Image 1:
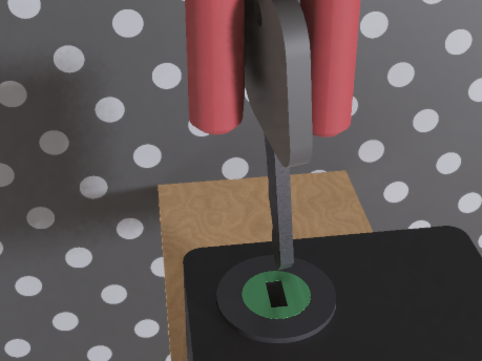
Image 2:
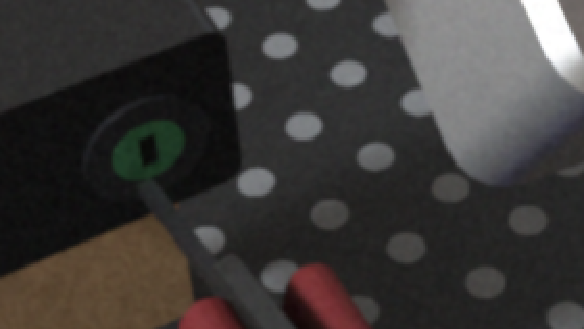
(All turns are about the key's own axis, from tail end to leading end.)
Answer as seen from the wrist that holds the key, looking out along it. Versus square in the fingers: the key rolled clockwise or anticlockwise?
anticlockwise
